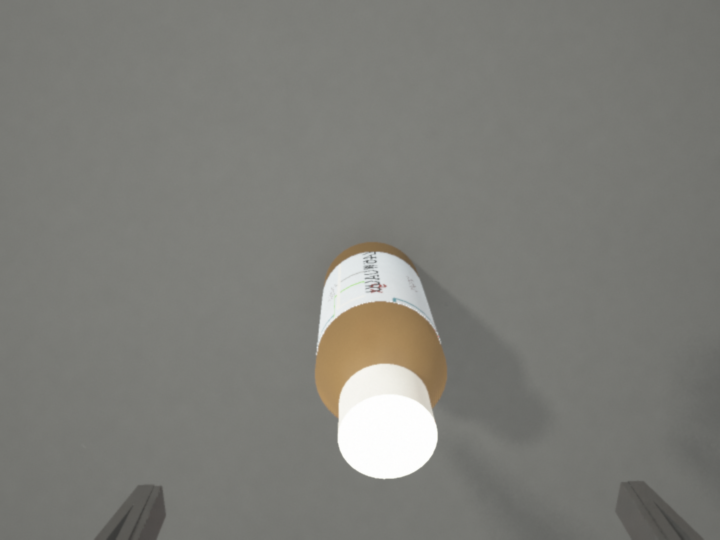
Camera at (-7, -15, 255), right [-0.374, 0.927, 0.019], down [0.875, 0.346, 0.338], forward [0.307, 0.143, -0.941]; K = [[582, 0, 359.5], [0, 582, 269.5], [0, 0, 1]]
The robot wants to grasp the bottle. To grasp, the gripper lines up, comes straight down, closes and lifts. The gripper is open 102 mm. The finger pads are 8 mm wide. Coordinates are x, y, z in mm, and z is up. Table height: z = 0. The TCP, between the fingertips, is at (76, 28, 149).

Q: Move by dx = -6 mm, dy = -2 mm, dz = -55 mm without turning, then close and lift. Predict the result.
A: It slips out as the fingers close.

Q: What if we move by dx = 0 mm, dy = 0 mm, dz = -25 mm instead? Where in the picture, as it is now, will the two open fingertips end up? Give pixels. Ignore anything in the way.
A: (193, 432) and (577, 429)

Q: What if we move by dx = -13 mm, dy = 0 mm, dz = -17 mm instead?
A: (200, 408) and (614, 406)

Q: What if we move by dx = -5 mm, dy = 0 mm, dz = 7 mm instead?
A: (160, 507) and (643, 502)
